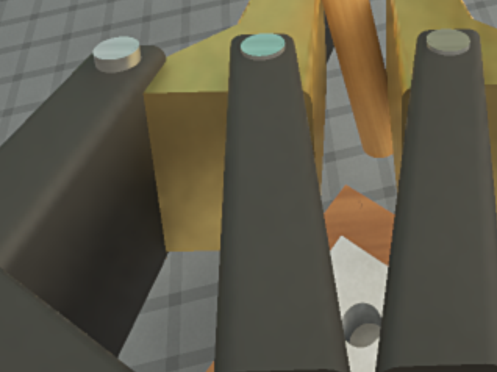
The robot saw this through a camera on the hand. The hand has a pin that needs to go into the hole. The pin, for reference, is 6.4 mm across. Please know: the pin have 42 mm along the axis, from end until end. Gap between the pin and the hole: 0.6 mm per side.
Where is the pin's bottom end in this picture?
[382, 141]
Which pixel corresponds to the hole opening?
[361, 324]
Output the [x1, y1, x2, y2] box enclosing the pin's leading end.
[362, 126, 402, 158]
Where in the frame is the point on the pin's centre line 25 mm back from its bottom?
[349, 15]
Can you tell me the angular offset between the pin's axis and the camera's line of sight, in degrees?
43.9°
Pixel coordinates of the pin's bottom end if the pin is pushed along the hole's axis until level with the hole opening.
[406, 256]
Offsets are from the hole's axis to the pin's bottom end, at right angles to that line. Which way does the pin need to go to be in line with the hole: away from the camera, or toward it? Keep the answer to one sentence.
It needs to go toward the camera.
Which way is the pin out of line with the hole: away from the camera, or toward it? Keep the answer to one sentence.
It is out of line away from the camera.
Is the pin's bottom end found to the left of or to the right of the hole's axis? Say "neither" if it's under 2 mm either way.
Right
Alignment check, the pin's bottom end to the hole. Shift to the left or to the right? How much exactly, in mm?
Left, 11.3 mm
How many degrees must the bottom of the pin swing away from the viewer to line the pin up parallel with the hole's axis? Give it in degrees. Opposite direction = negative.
10.8
